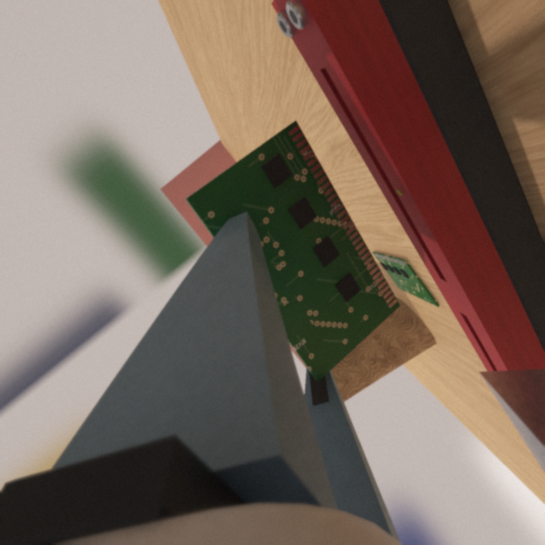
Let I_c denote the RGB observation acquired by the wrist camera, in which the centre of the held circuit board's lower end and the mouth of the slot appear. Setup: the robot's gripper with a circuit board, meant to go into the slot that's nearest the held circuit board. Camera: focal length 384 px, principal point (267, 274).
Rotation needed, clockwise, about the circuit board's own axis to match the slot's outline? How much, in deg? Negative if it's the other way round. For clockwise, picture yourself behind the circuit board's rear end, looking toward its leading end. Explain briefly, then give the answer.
Across its leading end, its midline runs from (297, 124) to (397, 301)
Matched to the slot, that would run from (301, 123) to (392, 300)
So it's rolled about 4° counterclockwise
Answer: 4
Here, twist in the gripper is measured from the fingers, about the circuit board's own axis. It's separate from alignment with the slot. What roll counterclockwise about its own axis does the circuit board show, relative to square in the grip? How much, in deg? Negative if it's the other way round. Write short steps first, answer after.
Across its leading end, its midline runs from (297, 124) to (397, 301)
Square in the fingers, that would run from (312, 121) to (381, 295)
So it's rolled about 13° counterclockwise
Answer: 13
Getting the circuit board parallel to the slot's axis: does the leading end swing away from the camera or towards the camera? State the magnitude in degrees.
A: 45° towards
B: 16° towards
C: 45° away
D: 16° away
B
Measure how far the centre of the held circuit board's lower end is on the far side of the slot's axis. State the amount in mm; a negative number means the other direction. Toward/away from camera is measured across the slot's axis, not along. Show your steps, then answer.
Leading end at (352, 221), slot at (391, 189)
Gap along the axis ≈ 10.7 mm
Pushed straight in, it lands at (380, 199)
Its miss has a component of 15.5 px away from the camera
Scale that way ≈ 1.06 px/mm
Offset = 15.5 / 1.06 = 14.6 mm
Answer: 14.6
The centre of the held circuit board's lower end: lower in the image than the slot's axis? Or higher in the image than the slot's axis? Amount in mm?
0.4 mm lower
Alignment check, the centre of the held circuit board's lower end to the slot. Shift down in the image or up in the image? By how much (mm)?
0.4 mm up
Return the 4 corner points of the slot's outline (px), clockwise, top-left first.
(320, 69), (325, 67), (447, 282), (440, 278)
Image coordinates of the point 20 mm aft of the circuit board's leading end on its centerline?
(304, 260)
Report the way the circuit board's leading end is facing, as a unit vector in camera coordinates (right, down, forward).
[0.76, -0.62, 0.22]
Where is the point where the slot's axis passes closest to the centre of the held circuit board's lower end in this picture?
(359, 214)
